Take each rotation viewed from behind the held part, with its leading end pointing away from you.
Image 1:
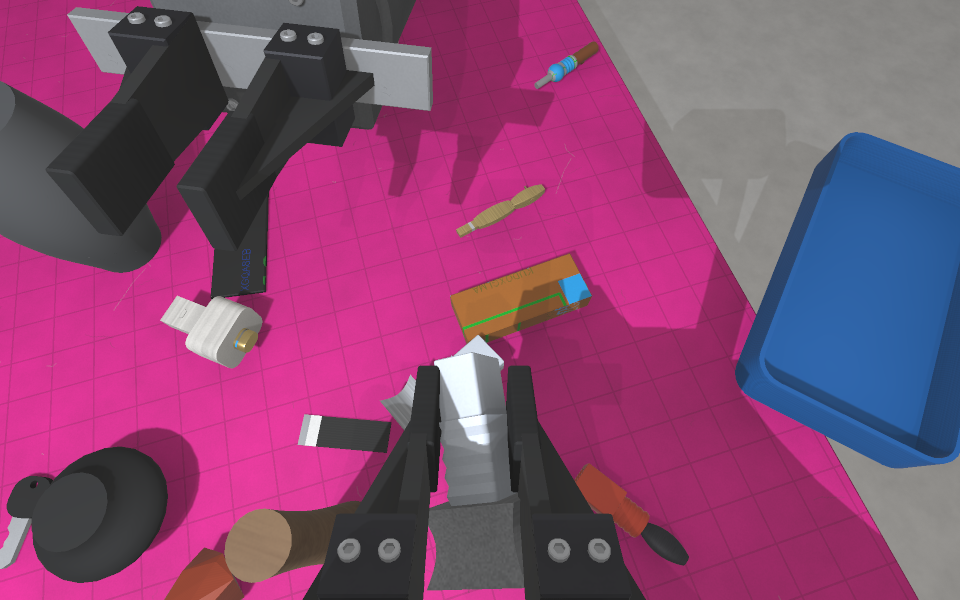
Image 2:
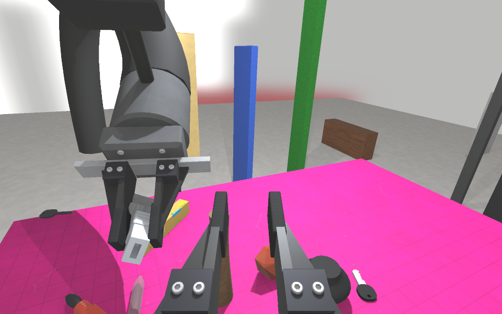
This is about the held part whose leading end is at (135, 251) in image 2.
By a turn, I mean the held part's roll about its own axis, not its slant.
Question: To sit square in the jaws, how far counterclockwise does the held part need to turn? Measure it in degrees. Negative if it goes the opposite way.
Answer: -25.5
